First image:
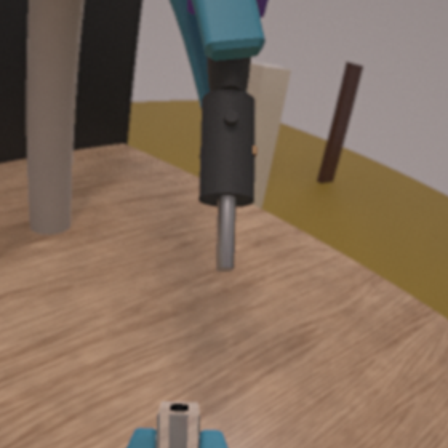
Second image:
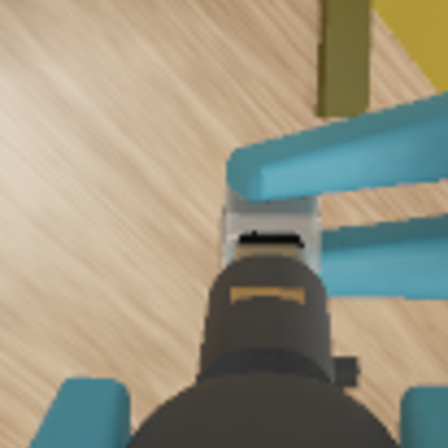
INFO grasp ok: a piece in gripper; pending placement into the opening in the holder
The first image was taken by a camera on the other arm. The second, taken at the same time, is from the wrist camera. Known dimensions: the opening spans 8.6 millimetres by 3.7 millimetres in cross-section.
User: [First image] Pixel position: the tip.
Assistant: (224, 269)
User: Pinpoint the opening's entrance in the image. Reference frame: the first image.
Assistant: (179, 407)
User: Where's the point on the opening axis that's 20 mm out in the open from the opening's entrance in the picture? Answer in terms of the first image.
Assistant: (182, 304)
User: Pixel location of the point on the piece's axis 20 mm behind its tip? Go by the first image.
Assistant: (227, 170)
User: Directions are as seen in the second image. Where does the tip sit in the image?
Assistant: (269, 258)
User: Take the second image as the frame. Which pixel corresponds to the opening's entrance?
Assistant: (270, 245)
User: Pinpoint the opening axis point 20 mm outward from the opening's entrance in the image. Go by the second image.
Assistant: (267, 303)
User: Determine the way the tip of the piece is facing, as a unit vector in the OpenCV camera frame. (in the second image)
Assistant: [-0.02, -0.26, 0.97]
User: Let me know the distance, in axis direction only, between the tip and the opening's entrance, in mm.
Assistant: 27.0 mm
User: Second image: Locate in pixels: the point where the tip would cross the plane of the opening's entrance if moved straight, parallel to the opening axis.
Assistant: (272, 186)
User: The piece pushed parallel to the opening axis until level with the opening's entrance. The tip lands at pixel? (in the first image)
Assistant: (219, 408)
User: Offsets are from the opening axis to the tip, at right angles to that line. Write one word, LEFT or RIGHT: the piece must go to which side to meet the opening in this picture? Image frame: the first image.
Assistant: LEFT
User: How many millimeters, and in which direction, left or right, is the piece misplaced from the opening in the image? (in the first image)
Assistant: 7.9 mm, right
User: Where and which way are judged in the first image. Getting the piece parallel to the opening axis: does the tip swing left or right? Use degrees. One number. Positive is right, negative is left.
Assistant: 0
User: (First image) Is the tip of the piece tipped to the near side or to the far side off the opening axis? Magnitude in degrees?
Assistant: 0 deg
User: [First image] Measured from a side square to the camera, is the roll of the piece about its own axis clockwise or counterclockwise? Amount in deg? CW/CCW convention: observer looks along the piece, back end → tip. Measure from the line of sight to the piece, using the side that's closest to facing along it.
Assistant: Counterclockwise, 4 deg
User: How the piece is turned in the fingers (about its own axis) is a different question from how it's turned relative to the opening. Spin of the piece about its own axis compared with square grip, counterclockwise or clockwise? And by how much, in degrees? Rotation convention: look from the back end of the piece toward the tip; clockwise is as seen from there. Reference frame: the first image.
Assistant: 0 deg
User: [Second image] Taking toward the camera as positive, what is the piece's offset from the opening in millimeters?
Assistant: 7.9 mm
